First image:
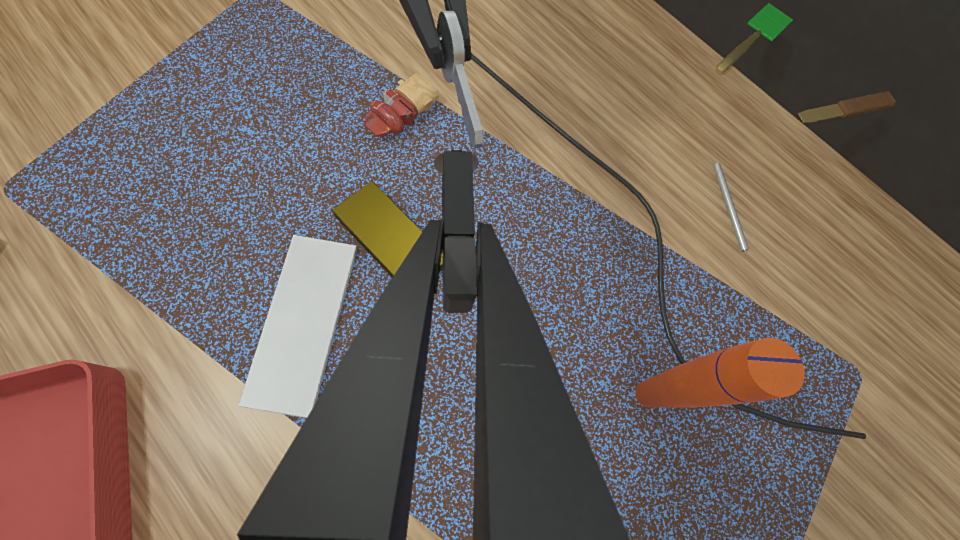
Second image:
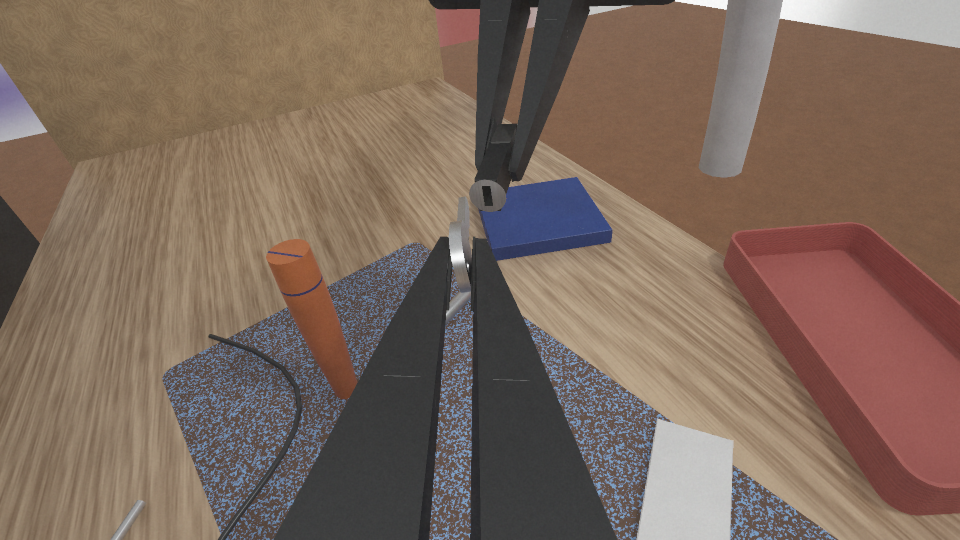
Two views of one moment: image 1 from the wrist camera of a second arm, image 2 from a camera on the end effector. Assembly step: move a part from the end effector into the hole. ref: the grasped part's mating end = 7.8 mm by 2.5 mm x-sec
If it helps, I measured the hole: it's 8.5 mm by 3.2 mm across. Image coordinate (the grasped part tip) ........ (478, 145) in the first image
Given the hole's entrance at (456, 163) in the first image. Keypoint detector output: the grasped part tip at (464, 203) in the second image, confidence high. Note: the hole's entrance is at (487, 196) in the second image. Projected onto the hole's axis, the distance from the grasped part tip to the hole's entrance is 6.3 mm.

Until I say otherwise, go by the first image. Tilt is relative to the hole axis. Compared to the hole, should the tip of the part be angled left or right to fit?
Left.
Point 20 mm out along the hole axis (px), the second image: (475, 229)

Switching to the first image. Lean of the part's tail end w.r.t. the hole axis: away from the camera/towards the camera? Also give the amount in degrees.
10 deg towards

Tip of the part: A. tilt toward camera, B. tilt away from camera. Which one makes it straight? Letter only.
A
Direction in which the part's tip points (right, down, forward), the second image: [-0.01, -0.55, 0.84]
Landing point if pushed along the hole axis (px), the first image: (479, 162)
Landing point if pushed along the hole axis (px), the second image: (468, 193)
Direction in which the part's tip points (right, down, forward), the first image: [0.26, 0.94, -0.21]

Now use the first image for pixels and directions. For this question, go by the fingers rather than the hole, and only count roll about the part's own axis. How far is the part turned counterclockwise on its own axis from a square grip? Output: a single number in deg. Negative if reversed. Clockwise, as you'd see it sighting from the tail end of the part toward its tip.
+14
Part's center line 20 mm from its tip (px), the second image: (463, 230)

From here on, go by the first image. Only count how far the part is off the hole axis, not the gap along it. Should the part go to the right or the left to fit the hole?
It should go to the left.

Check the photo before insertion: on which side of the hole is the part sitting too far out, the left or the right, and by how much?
The right, 7.0 mm
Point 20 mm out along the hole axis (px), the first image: (455, 111)
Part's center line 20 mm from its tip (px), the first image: (462, 90)

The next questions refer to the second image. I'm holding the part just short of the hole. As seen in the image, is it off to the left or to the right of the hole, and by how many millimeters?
To the left, 6.7 mm

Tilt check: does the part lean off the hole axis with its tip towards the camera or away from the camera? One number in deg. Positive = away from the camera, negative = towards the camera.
+14

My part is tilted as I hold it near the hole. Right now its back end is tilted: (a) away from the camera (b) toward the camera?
b
